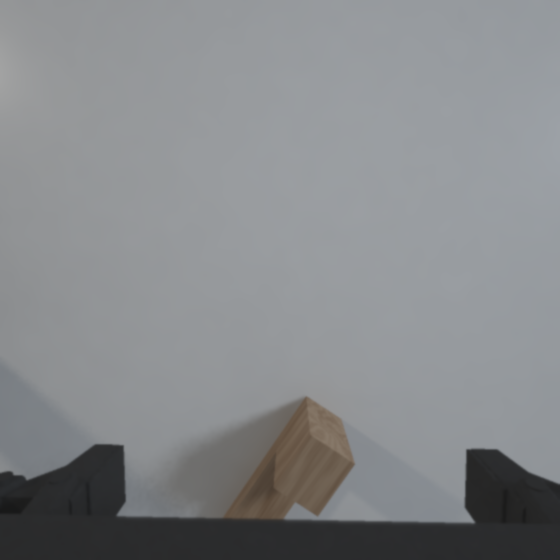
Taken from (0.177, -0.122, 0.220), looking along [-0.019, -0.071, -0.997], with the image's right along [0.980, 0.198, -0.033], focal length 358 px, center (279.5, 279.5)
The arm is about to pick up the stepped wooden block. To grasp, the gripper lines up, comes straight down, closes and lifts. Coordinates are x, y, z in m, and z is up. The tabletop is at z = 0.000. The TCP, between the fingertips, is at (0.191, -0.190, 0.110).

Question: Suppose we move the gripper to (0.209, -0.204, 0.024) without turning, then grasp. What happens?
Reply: It slips out as the fingers close.
